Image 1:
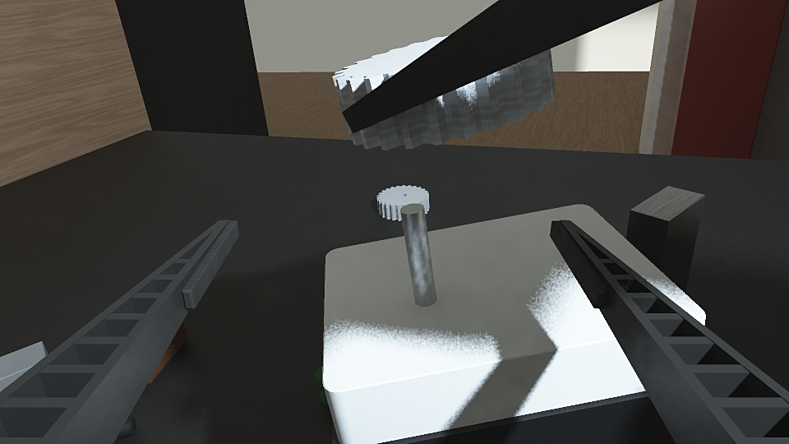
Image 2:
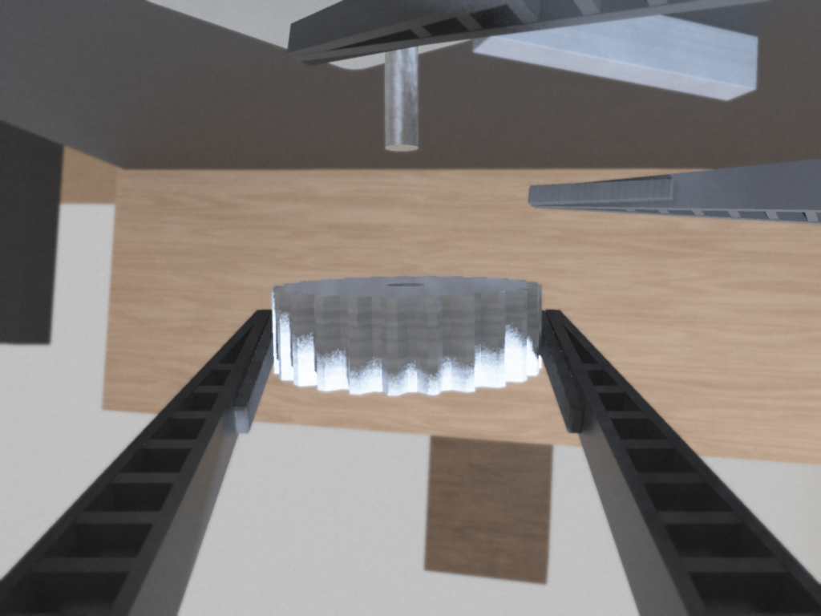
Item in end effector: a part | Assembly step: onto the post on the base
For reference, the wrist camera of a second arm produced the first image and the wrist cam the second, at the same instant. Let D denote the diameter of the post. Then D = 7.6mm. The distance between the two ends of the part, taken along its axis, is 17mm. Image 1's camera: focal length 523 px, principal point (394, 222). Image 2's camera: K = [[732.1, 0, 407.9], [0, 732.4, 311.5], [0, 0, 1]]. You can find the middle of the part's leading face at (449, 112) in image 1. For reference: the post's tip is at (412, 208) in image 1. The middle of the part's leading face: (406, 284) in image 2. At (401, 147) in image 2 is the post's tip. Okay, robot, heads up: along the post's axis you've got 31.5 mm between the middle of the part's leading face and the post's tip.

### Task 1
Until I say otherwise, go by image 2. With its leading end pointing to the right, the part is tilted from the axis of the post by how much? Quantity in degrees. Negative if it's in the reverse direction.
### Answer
-1
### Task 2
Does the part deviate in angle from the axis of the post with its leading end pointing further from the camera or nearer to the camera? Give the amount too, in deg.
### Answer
Nearer, 6°
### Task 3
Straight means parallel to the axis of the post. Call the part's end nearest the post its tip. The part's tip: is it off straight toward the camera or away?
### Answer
Toward, by 6°.
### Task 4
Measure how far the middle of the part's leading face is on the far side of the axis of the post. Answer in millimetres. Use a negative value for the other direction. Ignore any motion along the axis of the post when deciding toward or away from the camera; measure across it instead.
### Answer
-17.4
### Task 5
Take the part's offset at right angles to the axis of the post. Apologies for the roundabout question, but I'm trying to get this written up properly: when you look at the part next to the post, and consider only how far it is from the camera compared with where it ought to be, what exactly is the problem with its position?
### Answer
It's too close to the camera
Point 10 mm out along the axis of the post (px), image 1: (407, 179)
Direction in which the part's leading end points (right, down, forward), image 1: [0.23, 0.89, 0.40]
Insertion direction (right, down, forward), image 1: [0.15, 0.88, 0.44]
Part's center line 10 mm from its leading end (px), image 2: (407, 332)
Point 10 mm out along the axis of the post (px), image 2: (401, 191)
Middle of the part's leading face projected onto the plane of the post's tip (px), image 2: (406, 130)
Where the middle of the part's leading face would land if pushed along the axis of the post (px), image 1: (460, 217)
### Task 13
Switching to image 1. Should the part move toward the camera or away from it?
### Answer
away
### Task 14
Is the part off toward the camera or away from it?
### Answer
toward
